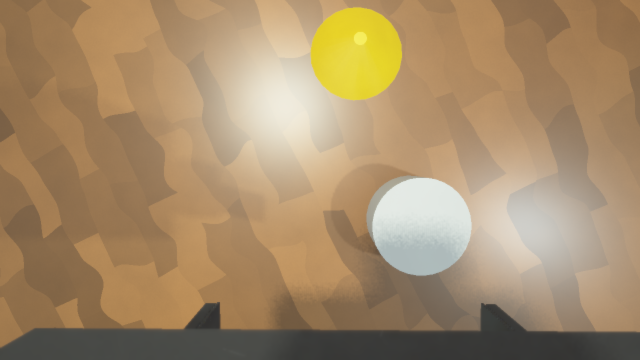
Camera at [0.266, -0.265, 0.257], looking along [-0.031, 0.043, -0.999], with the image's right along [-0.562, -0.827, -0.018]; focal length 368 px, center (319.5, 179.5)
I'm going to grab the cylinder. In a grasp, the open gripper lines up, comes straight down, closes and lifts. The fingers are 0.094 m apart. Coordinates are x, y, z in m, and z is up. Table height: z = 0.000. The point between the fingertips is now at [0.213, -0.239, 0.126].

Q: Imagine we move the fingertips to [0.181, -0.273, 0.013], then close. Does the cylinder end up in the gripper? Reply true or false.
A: false

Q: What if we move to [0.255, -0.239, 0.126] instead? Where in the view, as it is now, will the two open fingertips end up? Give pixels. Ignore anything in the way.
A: [154, 228] and [416, 228]

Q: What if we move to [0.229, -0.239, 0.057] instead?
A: [240, 243] and [411, 243]
